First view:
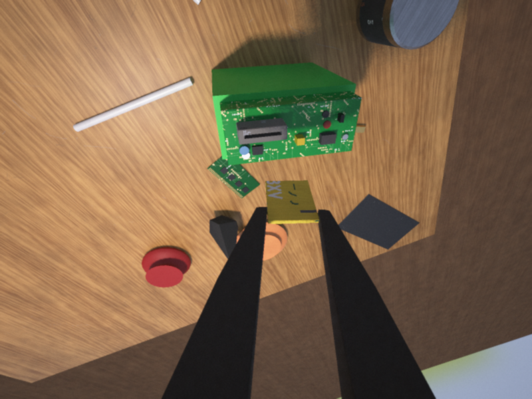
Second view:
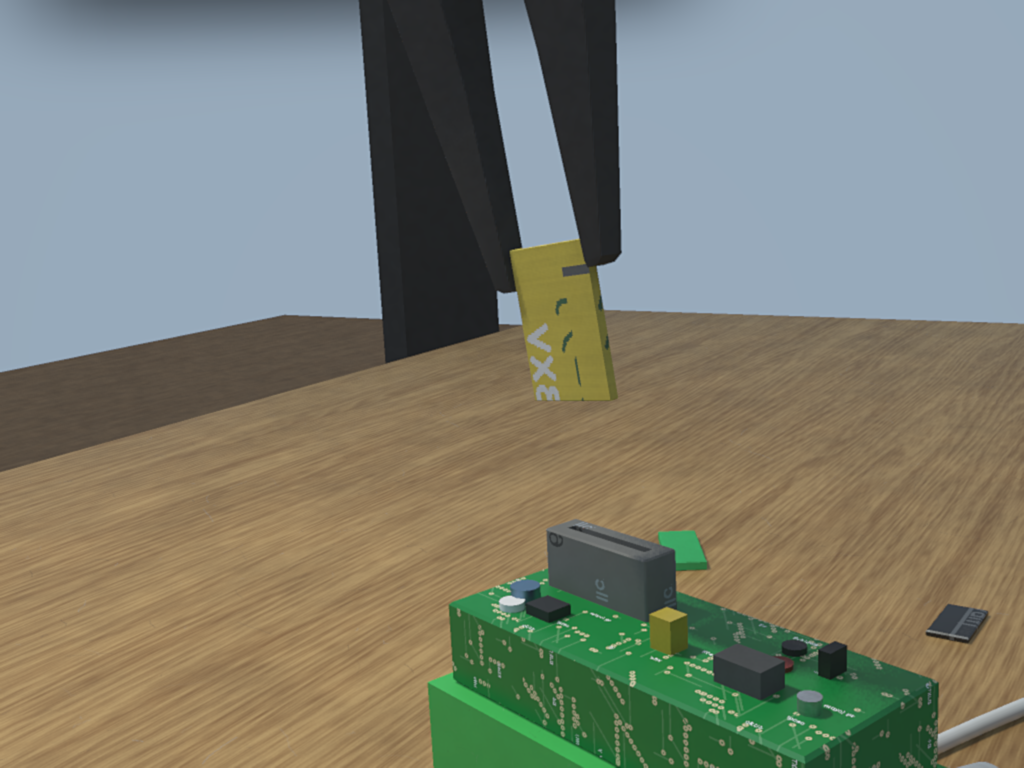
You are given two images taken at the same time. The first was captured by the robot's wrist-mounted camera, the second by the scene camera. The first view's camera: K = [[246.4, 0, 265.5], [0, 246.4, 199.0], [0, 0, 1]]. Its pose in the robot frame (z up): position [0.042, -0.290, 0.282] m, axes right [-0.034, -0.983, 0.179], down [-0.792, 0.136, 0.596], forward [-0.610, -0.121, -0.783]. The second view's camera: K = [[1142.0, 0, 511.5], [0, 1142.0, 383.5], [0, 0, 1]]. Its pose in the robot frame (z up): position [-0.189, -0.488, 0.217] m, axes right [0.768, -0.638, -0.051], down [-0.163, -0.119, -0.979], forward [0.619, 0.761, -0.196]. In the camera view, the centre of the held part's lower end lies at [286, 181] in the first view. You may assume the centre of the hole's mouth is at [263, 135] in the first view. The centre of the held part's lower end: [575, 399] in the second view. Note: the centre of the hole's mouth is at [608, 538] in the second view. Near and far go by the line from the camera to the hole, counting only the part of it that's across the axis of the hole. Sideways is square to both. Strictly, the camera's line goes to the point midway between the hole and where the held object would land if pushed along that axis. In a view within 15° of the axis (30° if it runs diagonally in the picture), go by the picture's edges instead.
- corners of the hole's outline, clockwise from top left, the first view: [244, 135], [281, 131], [281, 135], [244, 138]
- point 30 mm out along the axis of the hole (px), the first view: [272, 156]
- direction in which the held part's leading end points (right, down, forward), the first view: [-0.04, -0.64, 0.77]
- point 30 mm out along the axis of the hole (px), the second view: [603, 406]
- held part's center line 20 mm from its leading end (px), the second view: [559, 302]
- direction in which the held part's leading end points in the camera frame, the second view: [0.17, 0.98, 0.11]
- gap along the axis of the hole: 34.8 mm
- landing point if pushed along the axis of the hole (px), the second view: [581, 562]
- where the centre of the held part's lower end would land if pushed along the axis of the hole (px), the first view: [273, 154]
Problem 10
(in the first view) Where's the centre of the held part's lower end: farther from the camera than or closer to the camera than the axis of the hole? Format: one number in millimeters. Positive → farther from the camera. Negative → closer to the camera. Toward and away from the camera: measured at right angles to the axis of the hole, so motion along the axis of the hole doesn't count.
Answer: +15.8
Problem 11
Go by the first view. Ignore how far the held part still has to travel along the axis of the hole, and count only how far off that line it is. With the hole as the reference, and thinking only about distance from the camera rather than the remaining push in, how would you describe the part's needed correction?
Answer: Closer to the camera
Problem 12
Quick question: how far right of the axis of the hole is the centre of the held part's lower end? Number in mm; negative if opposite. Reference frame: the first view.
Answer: +1.3
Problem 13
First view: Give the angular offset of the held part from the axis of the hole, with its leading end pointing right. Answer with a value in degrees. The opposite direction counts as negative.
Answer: +8.3
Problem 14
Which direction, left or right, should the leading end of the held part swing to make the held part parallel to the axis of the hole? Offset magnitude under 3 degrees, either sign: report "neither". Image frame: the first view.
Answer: left
